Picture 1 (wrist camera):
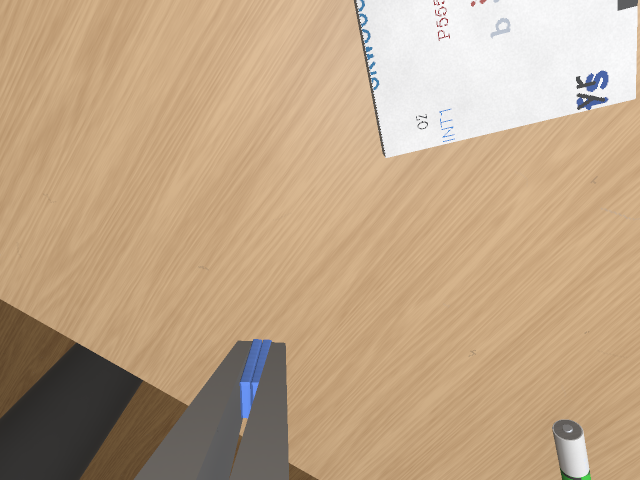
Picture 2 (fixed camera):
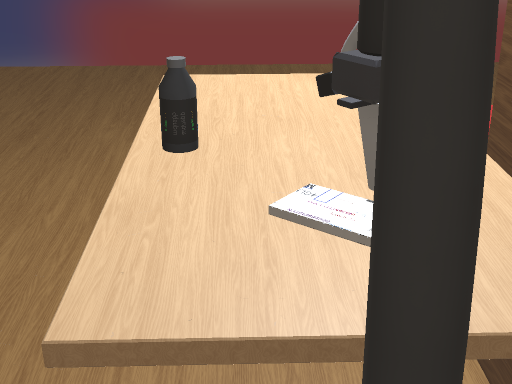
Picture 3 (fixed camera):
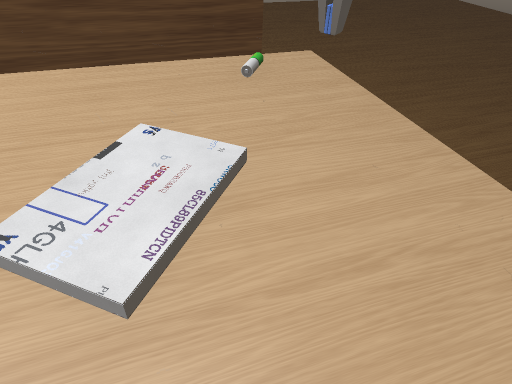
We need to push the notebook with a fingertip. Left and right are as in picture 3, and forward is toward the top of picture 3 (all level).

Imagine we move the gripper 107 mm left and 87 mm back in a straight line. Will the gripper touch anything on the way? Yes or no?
No
